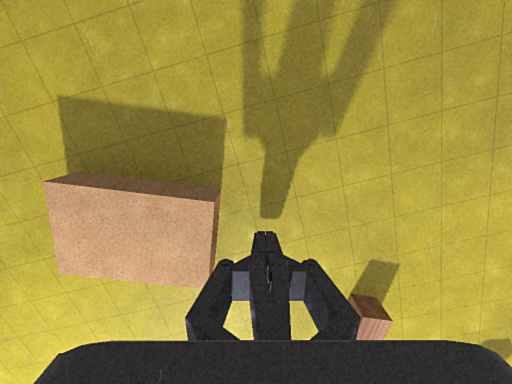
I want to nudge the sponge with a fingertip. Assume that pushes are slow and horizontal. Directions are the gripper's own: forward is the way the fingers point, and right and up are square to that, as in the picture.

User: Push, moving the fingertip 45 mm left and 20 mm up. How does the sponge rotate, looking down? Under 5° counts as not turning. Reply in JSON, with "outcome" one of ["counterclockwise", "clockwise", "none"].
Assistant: {"outcome": "counterclockwise"}

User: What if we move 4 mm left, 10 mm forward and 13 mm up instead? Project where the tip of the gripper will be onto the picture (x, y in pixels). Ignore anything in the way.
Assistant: (258, 219)

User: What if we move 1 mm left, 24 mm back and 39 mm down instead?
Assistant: (264, 321)

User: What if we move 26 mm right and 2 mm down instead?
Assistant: (303, 246)
